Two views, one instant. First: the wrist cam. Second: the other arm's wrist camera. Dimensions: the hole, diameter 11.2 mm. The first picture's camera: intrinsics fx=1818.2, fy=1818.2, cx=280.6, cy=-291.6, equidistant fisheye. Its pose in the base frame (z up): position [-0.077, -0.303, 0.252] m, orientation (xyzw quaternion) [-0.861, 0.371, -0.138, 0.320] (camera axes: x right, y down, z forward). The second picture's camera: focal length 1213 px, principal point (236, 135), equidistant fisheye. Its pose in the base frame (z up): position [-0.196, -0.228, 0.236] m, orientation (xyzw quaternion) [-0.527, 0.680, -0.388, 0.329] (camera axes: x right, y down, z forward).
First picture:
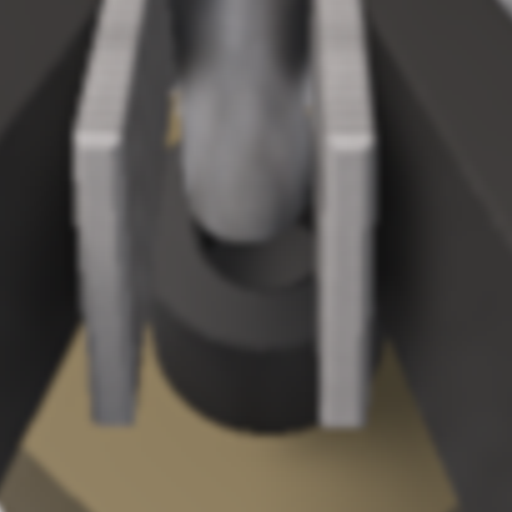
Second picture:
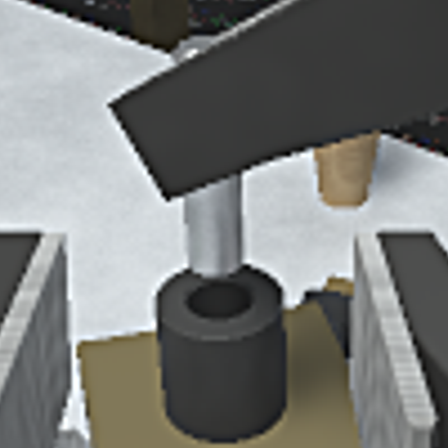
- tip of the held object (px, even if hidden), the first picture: (247, 196)
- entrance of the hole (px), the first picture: (266, 224)
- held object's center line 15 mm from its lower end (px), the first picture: (244, 107)
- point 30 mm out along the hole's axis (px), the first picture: (263, 46)
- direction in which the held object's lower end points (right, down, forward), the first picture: [0.00, 0.66, 0.75]
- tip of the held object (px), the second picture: (216, 268)
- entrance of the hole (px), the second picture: (219, 297)
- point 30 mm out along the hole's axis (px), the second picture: (210, 144)
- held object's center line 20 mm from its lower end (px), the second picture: (210, 164)
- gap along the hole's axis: 7.4 mm
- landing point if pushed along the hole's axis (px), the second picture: (218, 303)
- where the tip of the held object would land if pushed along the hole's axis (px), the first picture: (248, 234)
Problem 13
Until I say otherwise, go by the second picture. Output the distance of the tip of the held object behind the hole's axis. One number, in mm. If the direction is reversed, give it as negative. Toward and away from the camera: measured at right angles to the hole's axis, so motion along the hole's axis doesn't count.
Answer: -1.7
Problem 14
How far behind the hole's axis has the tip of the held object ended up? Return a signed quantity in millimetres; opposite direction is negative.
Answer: -1.7
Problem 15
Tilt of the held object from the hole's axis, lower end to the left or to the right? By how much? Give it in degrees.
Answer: 0°
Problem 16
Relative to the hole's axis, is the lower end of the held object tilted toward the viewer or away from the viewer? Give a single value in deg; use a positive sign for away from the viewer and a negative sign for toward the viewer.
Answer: 0
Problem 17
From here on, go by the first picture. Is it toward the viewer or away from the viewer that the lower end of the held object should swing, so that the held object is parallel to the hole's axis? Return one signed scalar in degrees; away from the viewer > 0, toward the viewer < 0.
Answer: 0
